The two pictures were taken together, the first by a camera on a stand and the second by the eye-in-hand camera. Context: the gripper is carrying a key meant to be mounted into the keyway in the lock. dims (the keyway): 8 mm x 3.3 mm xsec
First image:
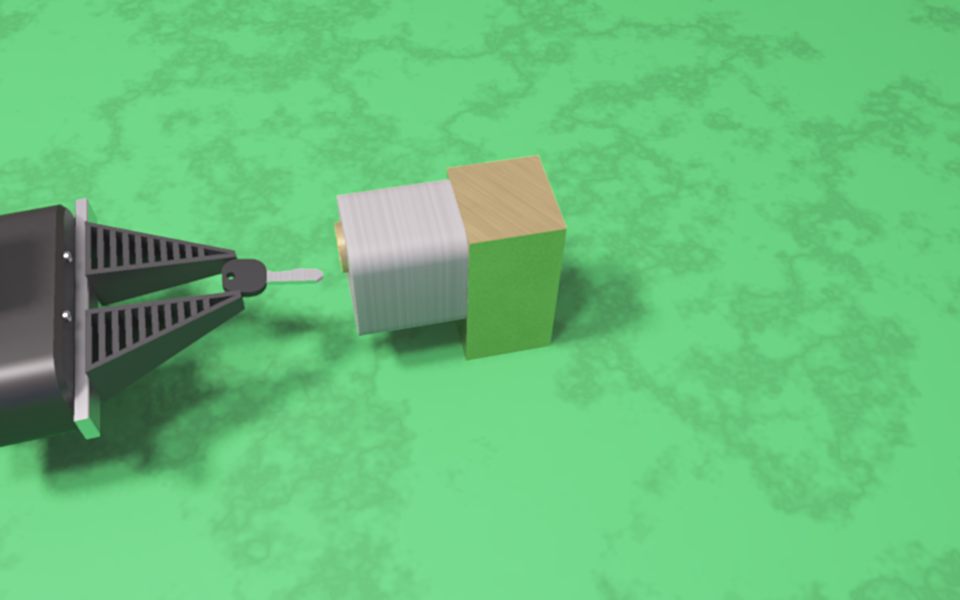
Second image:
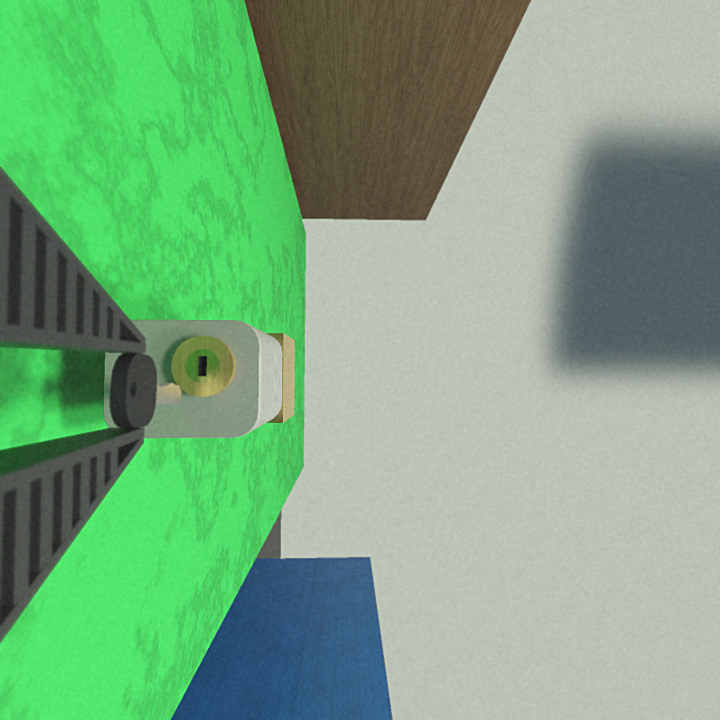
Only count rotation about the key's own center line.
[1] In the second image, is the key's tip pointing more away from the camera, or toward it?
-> away

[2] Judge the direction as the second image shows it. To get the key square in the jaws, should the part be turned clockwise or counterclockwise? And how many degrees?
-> 0°
